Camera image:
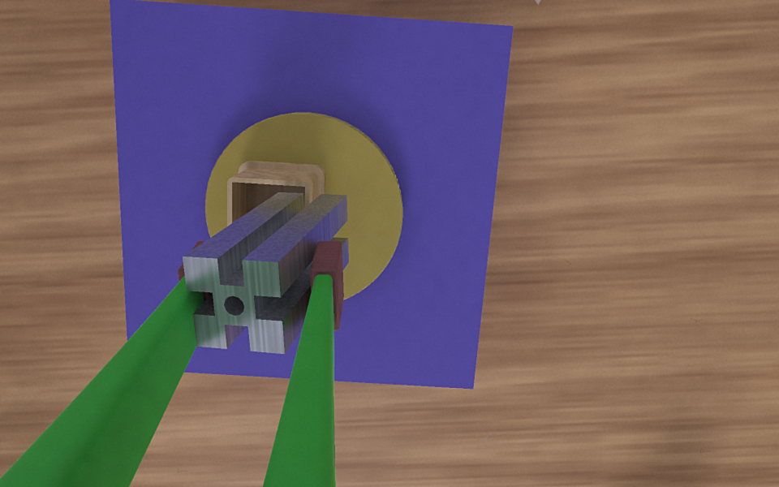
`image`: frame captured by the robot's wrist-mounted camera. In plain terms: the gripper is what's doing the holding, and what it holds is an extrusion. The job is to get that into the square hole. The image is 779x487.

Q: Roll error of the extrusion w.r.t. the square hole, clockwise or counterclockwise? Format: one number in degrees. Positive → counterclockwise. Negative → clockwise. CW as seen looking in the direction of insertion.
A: 3.7
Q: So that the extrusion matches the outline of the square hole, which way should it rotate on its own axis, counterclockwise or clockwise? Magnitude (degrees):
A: clockwise, 3.7 degrees
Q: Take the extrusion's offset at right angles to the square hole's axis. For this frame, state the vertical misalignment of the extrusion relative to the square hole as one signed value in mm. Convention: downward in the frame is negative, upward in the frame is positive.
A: -1.1 mm
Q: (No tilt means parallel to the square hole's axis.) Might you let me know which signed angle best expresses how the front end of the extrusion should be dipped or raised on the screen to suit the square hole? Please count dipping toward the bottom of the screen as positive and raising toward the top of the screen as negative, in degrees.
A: +4.2°
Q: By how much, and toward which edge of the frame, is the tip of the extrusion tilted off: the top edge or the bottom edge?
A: 4.2° toward the top edge
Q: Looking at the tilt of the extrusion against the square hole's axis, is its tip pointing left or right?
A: right
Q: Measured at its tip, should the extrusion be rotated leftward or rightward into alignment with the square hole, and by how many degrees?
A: Leftward, 10.4°
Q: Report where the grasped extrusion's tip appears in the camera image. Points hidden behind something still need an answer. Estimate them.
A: [314, 227]
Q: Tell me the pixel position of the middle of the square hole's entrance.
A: [268, 219]
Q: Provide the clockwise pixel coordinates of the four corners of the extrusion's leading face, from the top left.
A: [278, 192], [346, 194], [349, 262], [282, 258]
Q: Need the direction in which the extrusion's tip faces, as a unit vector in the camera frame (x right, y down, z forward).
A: [0.18, -0.32, 0.93]
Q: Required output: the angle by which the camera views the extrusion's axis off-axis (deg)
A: 24.7 degrees
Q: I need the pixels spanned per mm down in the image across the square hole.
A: 3.3
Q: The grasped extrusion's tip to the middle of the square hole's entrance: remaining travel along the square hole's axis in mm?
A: 5.2 mm
